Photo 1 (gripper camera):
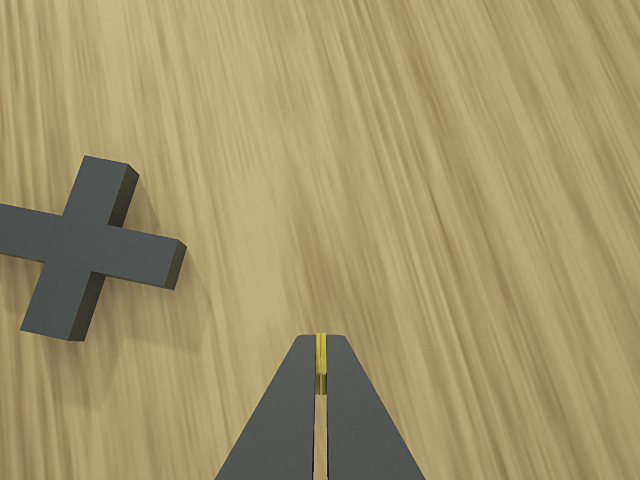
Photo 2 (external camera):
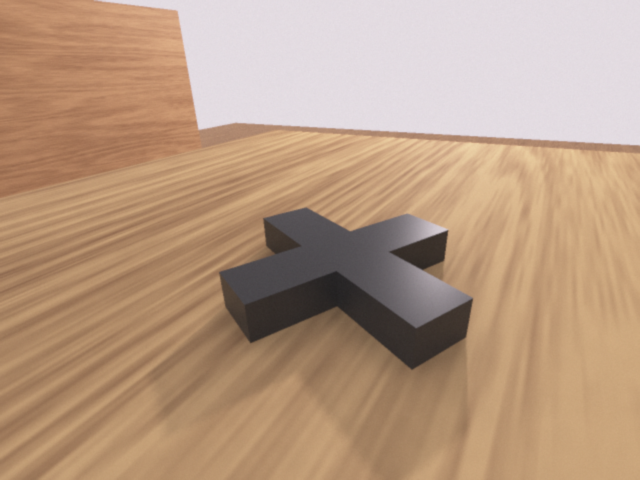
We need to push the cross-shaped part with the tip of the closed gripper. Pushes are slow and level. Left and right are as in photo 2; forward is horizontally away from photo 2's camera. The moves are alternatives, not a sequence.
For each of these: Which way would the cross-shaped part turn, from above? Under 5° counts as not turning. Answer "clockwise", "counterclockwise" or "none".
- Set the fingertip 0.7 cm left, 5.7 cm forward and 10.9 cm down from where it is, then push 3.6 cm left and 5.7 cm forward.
none
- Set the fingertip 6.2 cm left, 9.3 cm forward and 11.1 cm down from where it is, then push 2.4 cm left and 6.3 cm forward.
clockwise
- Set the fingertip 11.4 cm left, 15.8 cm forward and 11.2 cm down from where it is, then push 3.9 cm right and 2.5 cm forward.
clockwise
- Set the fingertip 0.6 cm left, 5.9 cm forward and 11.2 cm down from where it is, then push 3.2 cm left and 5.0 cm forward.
none
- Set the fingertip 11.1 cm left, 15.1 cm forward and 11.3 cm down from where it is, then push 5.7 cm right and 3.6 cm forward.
clockwise
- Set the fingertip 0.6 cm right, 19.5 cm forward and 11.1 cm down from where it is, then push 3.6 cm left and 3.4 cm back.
none
